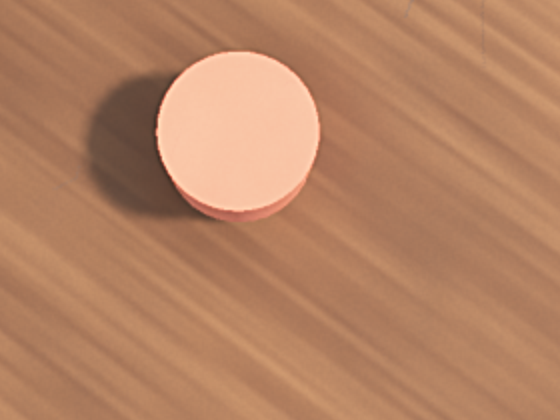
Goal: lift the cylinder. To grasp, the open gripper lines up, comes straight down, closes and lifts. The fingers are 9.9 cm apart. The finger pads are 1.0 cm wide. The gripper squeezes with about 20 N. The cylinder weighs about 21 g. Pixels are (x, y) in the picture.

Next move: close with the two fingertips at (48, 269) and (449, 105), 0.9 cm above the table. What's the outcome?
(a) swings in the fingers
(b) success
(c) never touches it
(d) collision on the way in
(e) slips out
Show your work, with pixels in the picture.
Way in: clear.
The fingers overlap it by 1.6 cm from their tips.
Width at the pads: 3.2 cm
Once gripped, the pads press on it about 20° from head-on.
Weight: about 21 g
Center of mass: (238, 139), 1.1 cm horizontally from the middle of where it's gripped
The pads can hold that.
Answer: b
